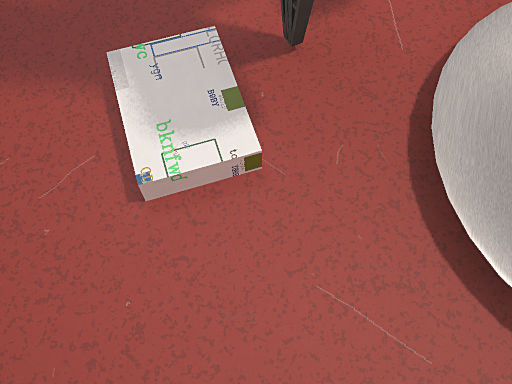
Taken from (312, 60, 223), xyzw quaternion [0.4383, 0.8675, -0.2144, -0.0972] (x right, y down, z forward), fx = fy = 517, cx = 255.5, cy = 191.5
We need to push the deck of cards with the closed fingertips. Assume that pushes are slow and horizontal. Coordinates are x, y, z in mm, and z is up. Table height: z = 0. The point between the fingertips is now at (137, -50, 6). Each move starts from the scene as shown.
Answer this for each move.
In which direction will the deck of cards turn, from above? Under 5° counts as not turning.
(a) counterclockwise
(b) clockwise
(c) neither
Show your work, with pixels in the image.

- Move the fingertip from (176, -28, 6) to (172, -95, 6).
Center of mass: (182, 108)
Path: (285, 104) to (189, 43)
Looking along the push, its line passes 37 mm right of the center of mass.
Pushing on the right turns it counterclockwise.
Answer: a

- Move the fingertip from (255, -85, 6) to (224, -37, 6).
Center of mass: (182, 108)
Path: (98, 155) to (212, 160)
Looking along the push, its line passes 28 mm right of the center of mass.
Pushing on the right turns it counterclockwise.
Answer: a

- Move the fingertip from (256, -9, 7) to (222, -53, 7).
Center of mass: (182, 108)
Path: (217, 241) to (191, 141)
The line of the push goes through the center of mass.
That leaves almost no lever to turn it.
Answer: c

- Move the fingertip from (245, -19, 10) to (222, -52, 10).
Center of mass: (182, 108)
Path: (212, 208) to (191, 138)
The line of the push goes through the center of mass.
That leaves almost no lever to turn it.
Answer: c

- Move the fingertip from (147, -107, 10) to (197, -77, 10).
Center of mass: (182, 108)
Path: (202, 0) to (185, 81)
Looking along the push, its line passes 1 mm right of the center of mass.
That leaves almost no lever to turn it.
Answer: c

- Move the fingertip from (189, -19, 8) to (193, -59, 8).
Center of mass: (182, 108)
Path: (285, 127) to (217, 94)
Looking along the push, its line passes 17 mm right of the center of mass.
Pushing on the right turns it counterclockwise.
Answer: a
